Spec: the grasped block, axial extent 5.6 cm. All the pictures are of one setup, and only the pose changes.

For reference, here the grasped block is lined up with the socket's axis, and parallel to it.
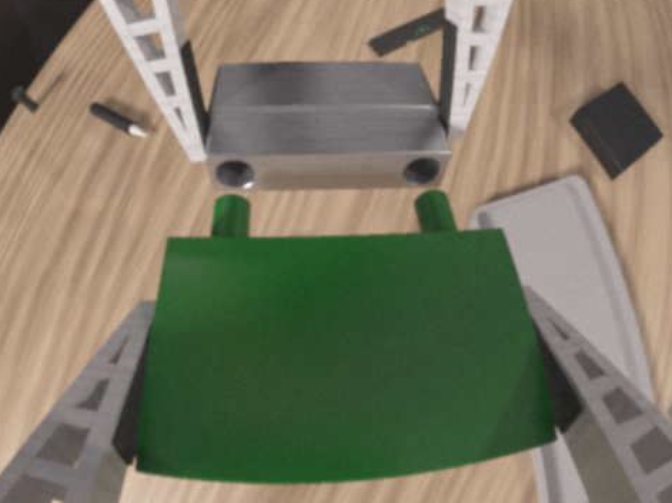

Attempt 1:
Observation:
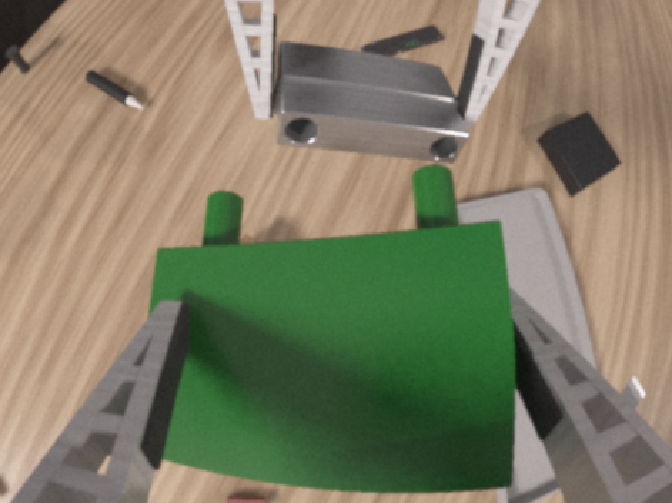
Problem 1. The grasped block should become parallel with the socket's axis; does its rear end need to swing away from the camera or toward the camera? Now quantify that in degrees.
14° toward

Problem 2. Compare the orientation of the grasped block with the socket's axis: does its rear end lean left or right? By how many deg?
6° left

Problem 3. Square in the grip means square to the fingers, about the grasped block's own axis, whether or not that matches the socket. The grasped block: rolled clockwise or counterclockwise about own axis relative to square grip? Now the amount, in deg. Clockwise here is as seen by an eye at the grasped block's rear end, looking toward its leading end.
19° counterclockwise

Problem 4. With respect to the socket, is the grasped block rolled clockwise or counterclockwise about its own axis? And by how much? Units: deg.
28° counterclockwise

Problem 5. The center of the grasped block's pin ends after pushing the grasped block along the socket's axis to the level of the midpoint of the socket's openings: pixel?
(313, 95)

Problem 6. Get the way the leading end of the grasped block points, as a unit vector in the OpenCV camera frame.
[0.05, -0.90, 0.44]

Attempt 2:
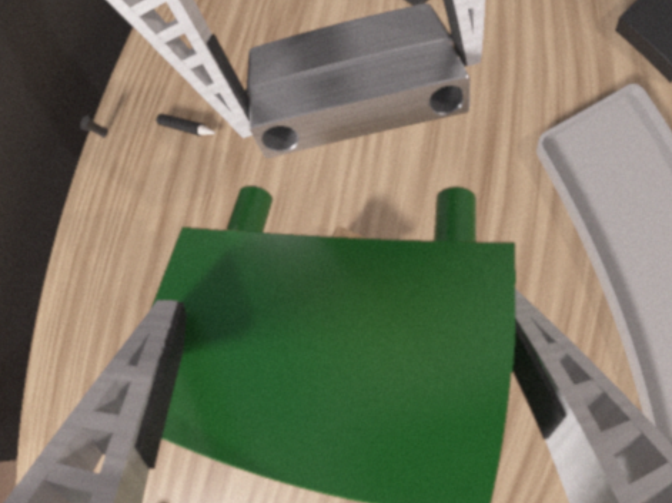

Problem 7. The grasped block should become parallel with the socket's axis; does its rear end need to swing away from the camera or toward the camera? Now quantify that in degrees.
2° toward

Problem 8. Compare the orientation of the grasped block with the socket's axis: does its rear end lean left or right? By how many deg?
16° left

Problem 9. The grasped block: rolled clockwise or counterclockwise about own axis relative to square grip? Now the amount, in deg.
19° counterclockwise

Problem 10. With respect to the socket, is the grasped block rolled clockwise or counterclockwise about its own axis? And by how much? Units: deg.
2° counterclockwise

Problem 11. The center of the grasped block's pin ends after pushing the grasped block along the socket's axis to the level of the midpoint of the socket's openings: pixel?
(337, 116)

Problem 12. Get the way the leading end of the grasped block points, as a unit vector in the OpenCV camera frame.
[0.24, -0.82, 0.51]

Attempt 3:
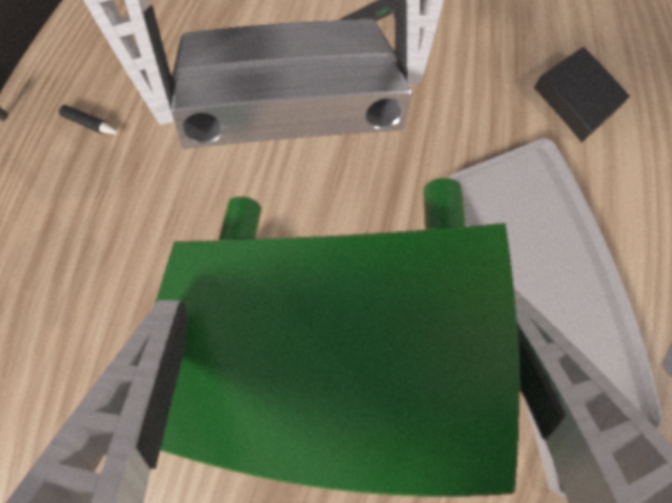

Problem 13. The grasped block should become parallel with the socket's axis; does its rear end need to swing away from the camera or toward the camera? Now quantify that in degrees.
2° toward

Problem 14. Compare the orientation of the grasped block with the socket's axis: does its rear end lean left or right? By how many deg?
15° left

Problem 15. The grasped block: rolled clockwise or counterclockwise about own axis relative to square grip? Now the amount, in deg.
19° counterclockwise

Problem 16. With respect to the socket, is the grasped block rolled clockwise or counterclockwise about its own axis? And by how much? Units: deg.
19° counterclockwise

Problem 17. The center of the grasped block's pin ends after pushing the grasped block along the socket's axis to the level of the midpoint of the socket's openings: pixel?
(322, 132)

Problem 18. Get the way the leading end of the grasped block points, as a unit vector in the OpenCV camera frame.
[0.15, -0.81, 0.57]

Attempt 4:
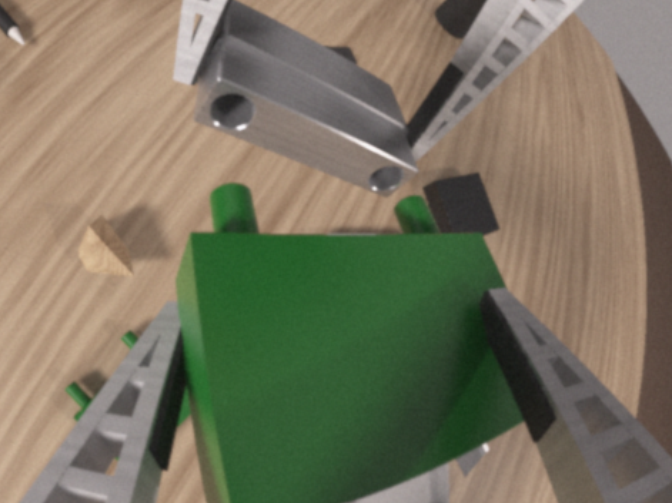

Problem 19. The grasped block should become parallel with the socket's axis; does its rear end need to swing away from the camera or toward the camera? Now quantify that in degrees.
4° toward

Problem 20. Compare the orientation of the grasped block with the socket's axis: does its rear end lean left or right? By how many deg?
8° right

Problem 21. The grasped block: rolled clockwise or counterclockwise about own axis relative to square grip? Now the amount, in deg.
22° clockwise

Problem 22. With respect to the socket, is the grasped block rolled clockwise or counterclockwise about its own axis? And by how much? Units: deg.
12° counterclockwise

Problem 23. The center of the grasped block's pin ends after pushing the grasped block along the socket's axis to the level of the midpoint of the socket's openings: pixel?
(322, 156)

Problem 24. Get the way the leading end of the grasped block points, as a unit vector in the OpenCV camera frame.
[-0.20, -0.78, 0.60]

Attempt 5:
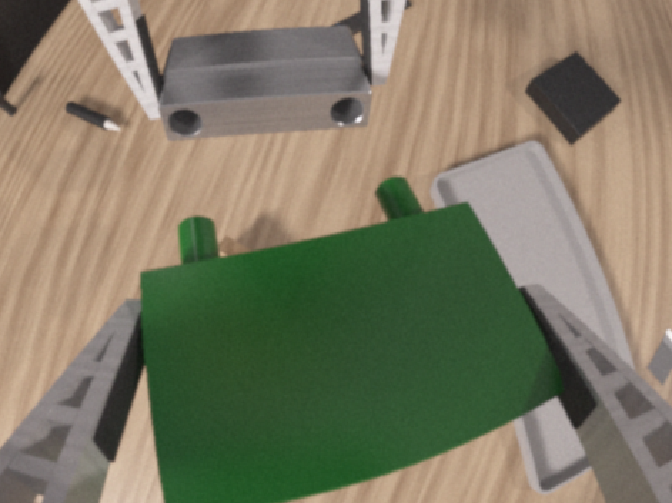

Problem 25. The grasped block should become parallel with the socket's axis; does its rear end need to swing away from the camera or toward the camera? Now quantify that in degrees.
0°

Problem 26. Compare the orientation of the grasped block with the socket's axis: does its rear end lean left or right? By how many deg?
9° right

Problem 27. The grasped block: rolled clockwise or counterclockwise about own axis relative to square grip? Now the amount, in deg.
0°

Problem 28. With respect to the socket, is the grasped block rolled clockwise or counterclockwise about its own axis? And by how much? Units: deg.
0°

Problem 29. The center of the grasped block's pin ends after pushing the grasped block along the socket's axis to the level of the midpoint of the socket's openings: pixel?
(285, 115)

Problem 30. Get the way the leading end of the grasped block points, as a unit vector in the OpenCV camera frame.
[-0.22, -0.73, 0.65]

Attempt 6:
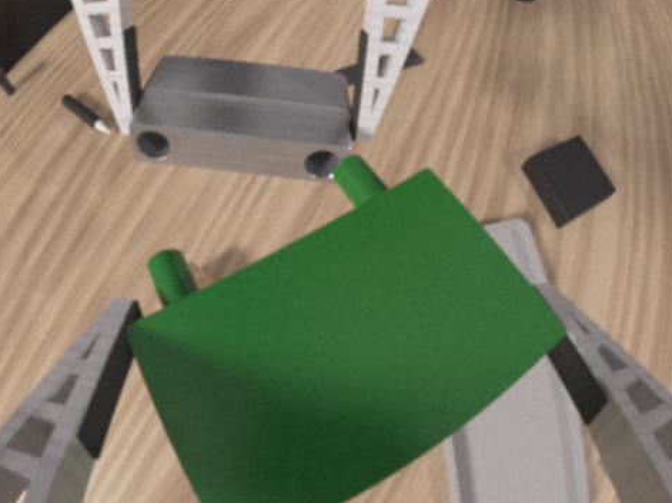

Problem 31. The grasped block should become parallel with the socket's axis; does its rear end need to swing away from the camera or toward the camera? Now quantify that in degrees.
1° toward

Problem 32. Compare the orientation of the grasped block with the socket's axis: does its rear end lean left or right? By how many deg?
31° right

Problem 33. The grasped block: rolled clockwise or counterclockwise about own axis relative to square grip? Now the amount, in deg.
5° counterclockwise

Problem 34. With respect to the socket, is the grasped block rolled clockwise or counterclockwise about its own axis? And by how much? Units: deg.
15° counterclockwise

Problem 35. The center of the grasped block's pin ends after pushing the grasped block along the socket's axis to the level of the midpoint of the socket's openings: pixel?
(265, 147)

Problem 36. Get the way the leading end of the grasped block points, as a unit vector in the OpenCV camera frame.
[-0.47, -0.69, 0.55]
